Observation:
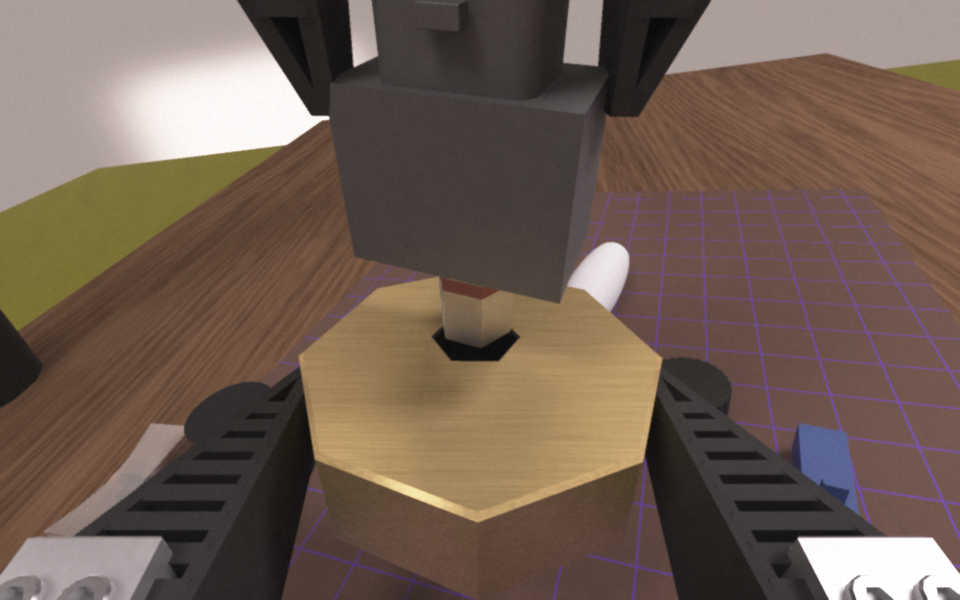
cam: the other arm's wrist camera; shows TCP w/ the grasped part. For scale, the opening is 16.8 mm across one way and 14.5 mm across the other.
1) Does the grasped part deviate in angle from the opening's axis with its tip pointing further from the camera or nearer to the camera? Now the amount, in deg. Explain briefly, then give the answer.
If it were straight, the grasped part would be seen about 55° from end-on
It's seen about 48° from end-on
Its tail end leans 55 - 48 = 7° nearer to the camera, so its tip points further from the camera
Answer: 7° further
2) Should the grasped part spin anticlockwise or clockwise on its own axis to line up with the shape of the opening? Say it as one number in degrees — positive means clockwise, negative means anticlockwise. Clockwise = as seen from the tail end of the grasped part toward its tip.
-20
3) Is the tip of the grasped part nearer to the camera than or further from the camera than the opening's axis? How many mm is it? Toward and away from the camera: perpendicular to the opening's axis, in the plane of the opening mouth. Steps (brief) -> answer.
Tip at (475, 323), opening at (475, 336)
Gap along the axis ≈ 1.7 mm
Pushed straight in, it lands at (475, 330)
Its miss has a component of 6.0 px further from the camera
Scale that way ≈ 2.91 px/mm
Offset = 6.0 / 2.91 = 2.1 mm
Answer: 2.1 mm further
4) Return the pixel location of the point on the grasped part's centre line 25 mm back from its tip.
(474, 214)
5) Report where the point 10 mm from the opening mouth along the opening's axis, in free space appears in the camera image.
(475, 294)
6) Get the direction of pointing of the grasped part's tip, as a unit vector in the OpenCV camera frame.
[0.00, 0.78, 0.63]
